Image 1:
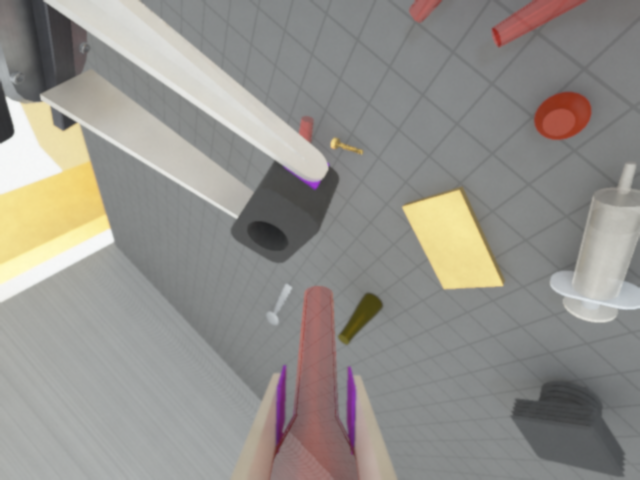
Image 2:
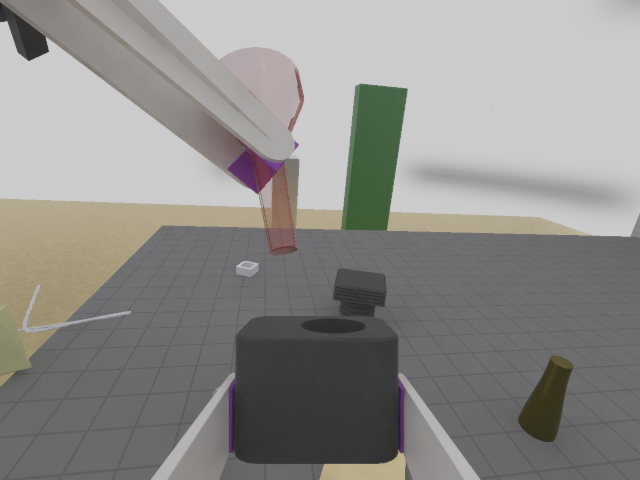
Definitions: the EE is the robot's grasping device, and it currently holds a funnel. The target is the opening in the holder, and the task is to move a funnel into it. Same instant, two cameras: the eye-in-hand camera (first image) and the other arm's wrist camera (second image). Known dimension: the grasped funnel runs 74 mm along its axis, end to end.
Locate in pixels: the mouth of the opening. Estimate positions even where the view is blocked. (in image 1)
(267, 236)
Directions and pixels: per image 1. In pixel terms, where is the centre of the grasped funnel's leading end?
(318, 293)
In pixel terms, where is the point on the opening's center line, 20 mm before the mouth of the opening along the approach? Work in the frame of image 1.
(247, 273)
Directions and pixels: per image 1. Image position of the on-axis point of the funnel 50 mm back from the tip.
(314, 453)
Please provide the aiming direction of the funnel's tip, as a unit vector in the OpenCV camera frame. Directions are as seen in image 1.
[0.02, -0.74, 0.68]
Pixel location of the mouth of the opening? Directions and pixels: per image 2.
(333, 325)
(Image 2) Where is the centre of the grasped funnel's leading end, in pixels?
(283, 251)
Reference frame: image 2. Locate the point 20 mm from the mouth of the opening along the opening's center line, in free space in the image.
(333, 257)
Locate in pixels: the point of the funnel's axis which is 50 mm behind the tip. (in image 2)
(264, 133)
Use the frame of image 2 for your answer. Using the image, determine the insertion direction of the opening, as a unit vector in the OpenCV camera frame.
[-0.01, 1.00, -0.04]
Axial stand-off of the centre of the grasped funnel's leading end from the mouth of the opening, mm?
22 mm
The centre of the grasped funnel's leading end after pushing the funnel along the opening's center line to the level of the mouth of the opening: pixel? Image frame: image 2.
(283, 310)
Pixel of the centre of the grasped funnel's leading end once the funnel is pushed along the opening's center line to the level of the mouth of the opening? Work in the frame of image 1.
(334, 249)
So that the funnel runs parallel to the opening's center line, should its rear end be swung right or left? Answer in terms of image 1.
left
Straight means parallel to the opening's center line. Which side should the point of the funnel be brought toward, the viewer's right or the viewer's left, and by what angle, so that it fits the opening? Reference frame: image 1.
The viewer's right, 14°
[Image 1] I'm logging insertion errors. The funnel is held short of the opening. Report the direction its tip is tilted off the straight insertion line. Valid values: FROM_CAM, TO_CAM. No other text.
FROM_CAM
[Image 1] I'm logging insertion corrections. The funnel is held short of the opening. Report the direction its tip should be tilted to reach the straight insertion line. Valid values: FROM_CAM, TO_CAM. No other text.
TO_CAM
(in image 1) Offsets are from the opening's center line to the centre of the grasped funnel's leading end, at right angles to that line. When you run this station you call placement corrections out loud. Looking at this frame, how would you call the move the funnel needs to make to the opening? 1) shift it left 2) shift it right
1
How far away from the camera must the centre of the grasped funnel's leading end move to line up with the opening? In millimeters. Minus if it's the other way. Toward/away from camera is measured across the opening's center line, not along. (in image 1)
11
